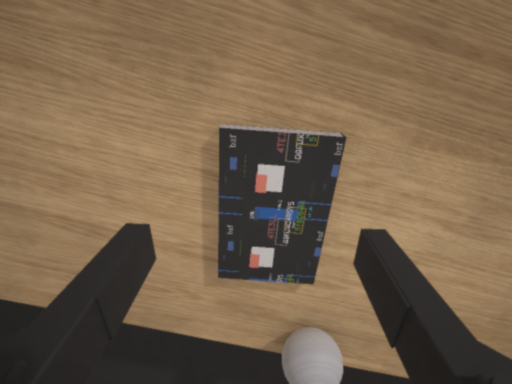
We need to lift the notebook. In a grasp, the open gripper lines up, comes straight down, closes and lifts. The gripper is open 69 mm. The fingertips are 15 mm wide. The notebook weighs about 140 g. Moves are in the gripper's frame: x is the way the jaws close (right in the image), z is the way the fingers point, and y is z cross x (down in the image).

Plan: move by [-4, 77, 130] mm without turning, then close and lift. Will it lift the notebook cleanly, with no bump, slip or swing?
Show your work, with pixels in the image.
Open fingertips: [215, 224] and [291, 226]
Their height above the table: 7 mm
Way in: a finger hits the notebook at [292, 222].
Answer: No

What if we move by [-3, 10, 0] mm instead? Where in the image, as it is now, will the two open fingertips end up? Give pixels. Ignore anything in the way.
[150, 264] and [344, 269]

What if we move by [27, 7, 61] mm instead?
[243, 186] and [367, 189]
